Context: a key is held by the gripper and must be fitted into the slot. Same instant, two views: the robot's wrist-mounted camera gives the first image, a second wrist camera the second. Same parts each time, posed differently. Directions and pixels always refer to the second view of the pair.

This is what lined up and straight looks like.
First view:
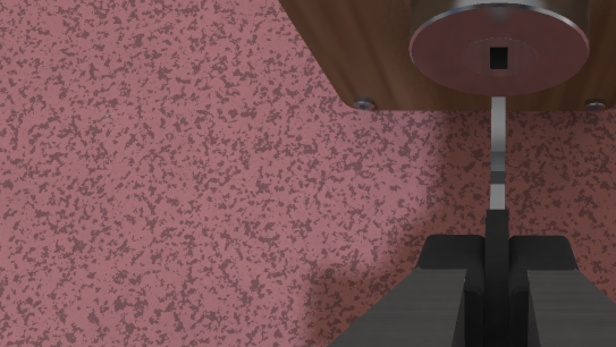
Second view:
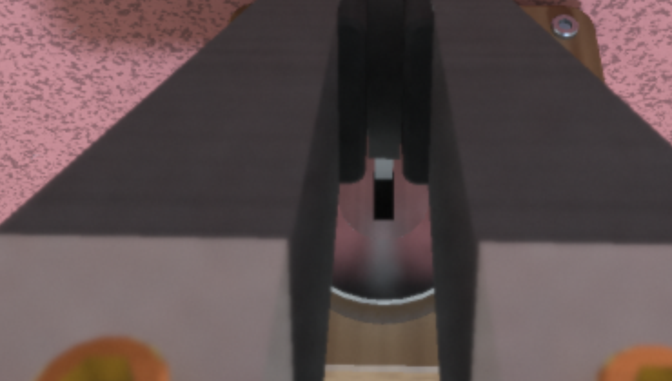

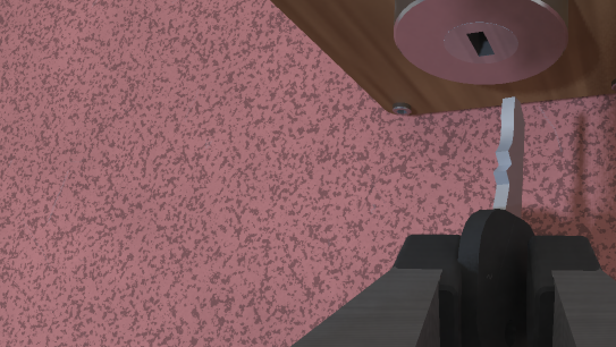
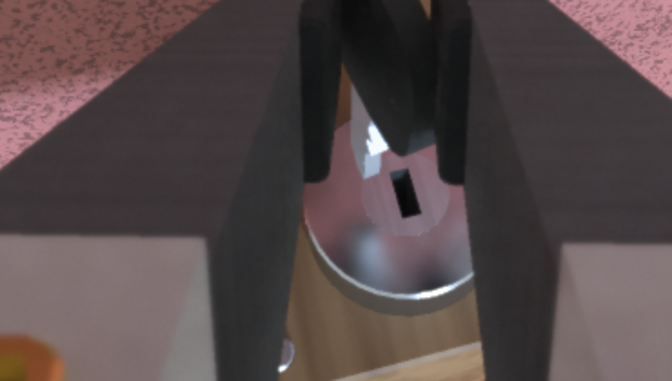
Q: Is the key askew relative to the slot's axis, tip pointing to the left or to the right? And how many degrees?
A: 2 degrees left
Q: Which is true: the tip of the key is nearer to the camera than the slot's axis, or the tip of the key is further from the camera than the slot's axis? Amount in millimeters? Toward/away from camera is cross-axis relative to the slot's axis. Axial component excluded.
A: 1.8 mm nearer
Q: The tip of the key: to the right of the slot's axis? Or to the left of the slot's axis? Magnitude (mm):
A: 5.2 mm left
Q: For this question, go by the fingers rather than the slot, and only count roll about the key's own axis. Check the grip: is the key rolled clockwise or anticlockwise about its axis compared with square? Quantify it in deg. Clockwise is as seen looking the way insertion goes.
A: 26 degrees anticlockwise
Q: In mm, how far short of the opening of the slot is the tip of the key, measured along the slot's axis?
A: 10.8 mm

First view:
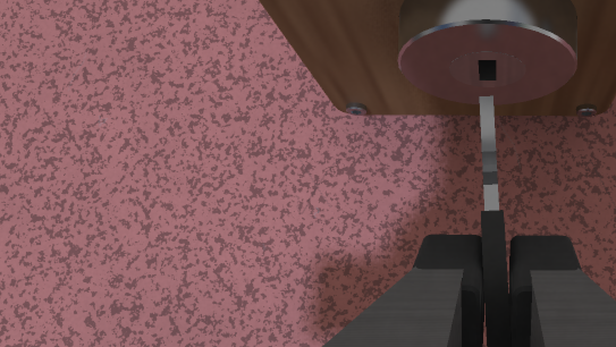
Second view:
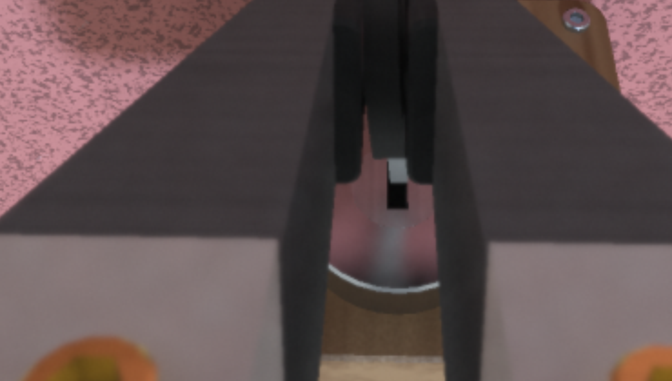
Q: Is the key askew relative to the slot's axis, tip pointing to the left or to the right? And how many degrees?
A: 3 degrees right
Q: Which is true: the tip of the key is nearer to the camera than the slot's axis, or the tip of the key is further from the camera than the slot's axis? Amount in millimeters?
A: 1.4 mm nearer
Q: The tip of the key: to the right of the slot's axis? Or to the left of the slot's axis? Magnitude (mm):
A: 0.2 mm right
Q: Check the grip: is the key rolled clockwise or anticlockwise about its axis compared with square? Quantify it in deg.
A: 0 degrees
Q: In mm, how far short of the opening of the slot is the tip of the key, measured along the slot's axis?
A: 5.5 mm

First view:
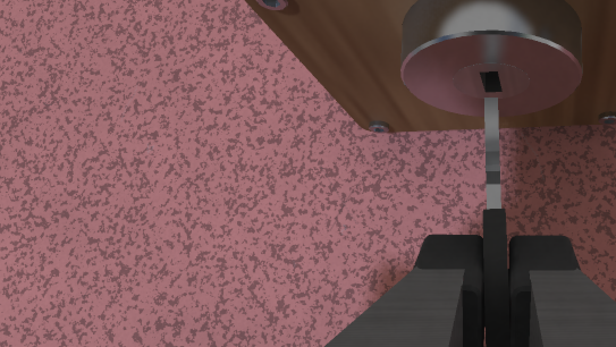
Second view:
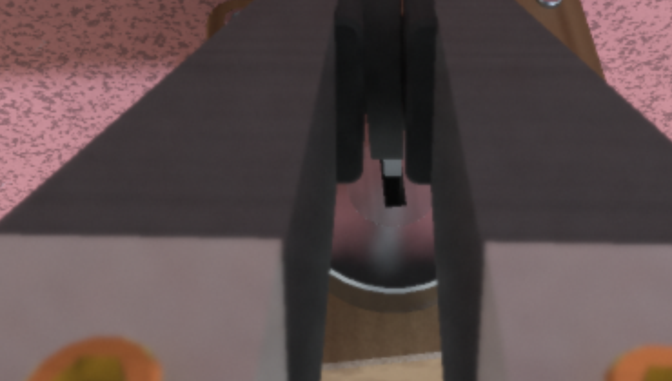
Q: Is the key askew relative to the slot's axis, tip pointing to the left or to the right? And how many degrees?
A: 2 degrees right
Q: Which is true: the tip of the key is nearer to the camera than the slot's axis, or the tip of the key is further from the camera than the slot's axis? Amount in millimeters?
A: 0.3 mm further
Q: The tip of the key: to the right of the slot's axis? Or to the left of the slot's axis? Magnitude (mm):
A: 0.0 mm
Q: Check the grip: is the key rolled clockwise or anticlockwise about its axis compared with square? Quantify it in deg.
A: 0 degrees
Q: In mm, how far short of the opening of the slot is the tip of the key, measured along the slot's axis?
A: 3.0 mm

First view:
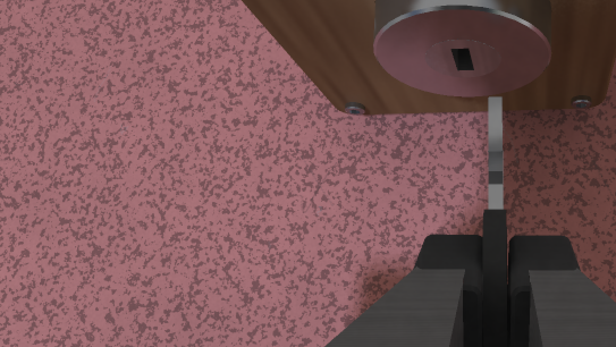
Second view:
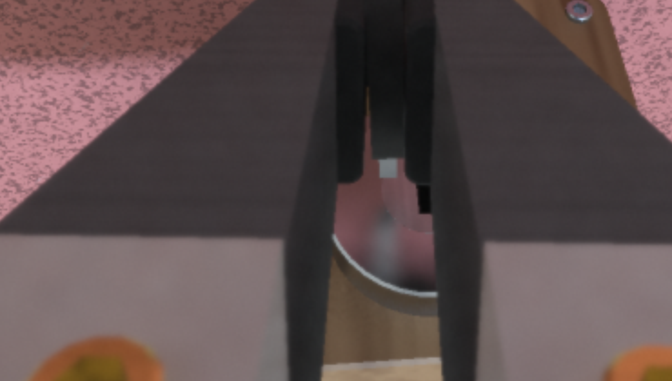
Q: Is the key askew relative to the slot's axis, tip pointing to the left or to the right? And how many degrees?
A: 1 degree right
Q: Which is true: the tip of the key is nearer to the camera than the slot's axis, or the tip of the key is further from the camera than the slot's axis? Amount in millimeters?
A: 1.5 mm nearer
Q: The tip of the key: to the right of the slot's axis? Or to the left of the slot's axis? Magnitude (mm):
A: 5.3 mm left
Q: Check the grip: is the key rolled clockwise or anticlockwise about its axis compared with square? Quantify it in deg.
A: 1 degree anticlockwise
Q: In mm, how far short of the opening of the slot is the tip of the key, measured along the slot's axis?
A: 7.5 mm
